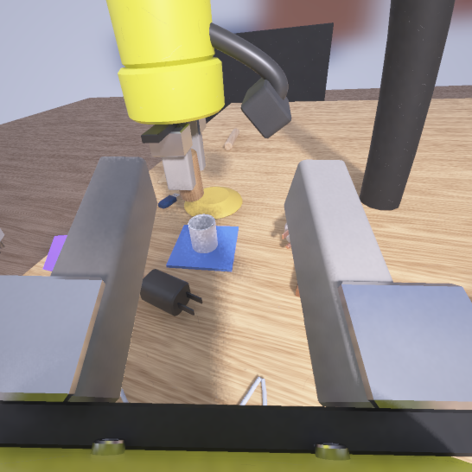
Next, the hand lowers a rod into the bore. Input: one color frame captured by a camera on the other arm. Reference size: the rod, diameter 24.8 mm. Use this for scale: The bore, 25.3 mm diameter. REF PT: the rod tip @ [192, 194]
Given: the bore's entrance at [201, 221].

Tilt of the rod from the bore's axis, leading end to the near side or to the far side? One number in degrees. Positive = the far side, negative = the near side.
7.9
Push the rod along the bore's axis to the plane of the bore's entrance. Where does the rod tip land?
[196, 220]
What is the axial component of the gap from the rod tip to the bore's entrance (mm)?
33.2
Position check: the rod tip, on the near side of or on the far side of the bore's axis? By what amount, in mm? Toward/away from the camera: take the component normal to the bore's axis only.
4.2 mm to the far side
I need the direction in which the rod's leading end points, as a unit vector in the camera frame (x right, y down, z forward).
[0.11, 0.76, 0.64]
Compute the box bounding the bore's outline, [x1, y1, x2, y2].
[190, 215, 213, 228]
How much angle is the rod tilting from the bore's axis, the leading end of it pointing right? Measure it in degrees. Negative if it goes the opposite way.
2.5
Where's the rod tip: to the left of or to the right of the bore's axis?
Left
